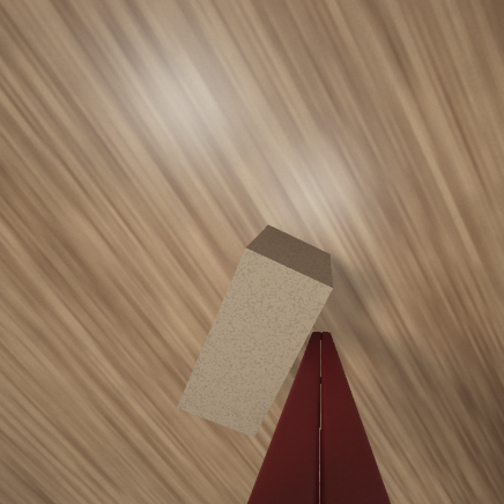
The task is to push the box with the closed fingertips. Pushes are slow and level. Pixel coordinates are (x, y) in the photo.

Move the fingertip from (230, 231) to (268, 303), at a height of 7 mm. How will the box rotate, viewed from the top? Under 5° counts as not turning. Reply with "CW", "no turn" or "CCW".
CW
